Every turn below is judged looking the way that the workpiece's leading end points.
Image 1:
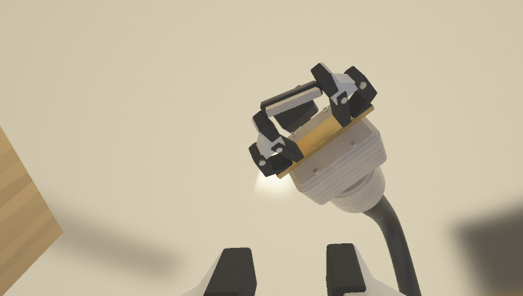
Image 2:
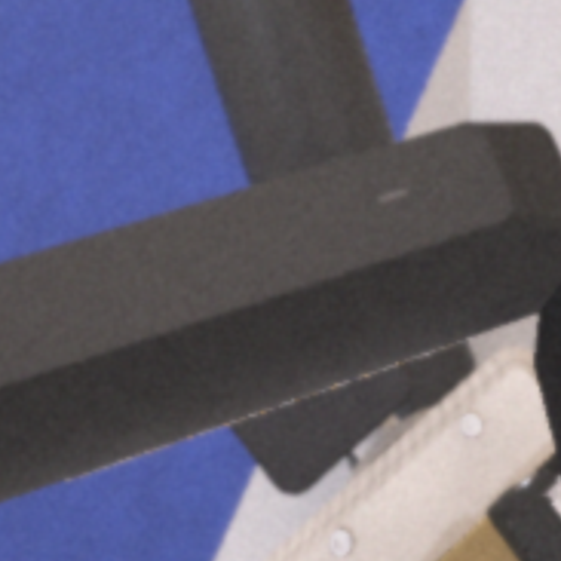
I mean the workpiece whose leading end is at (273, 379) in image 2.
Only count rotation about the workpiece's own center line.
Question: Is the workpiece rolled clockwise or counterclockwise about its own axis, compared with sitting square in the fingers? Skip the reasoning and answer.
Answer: Counterclockwise

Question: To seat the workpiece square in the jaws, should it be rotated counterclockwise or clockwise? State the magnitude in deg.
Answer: Clockwise, 16 degrees
